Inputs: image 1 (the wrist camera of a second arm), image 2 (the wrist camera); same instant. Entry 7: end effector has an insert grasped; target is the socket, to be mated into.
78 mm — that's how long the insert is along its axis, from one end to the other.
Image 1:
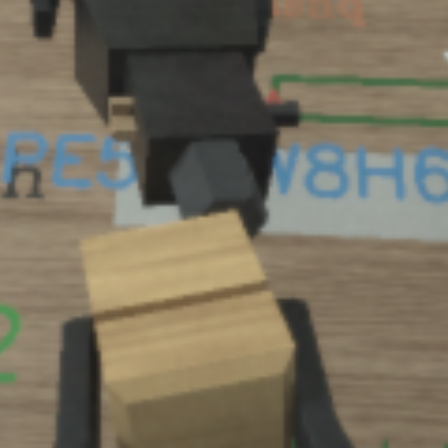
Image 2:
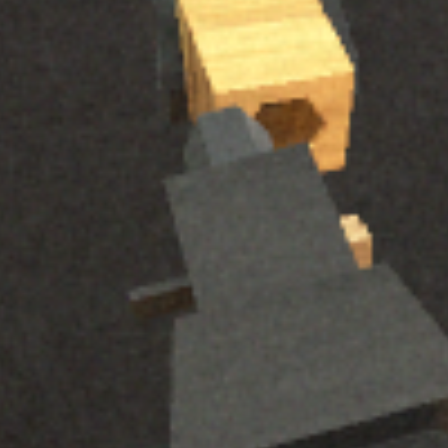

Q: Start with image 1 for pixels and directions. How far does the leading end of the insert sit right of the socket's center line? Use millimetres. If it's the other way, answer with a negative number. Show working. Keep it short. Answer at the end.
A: Leading end at [228, 225], socket at [164, 278]
Gap along the axis ≈ 2.9 mm
Pushed straight in, it lands at [234, 240]
Its miss has a component of 79.3 px right
Scale that way ≈ 8.23 px/mm
Offset = 79.3 / 8.23 = 9.6 mm
Answer: +9.6
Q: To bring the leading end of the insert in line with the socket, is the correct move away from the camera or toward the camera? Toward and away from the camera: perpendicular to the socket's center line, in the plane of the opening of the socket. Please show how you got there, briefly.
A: Image 1: leading end at [228, 225], socket at [164, 278]
Image 2: leading end at [222, 134], socket at [282, 132]
Let g be the gap along the axis, d the offset away from image 1's camera, and s the offset to the right in image 1
s ≈ 9.6 mm
In image 1 it looks 4.1 mm out along the axis: 0.68 g - 0.73 d + 0.05 s = 4.1
In image 2 it looks -2.8 mm out along the axis: 0.7 g + 0.62 d - 0.37 s = -2.8
Solving: g = 3.0 mm, d = -2.2 mm
Answer: away
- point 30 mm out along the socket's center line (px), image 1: [126, 148]
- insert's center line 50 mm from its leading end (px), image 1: [163, 35]
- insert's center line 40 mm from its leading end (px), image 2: [303, 376]
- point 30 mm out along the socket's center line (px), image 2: [353, 299]
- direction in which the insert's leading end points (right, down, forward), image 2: [-0.24, -0.74, 0.63]
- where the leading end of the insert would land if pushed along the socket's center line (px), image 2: [217, 120]
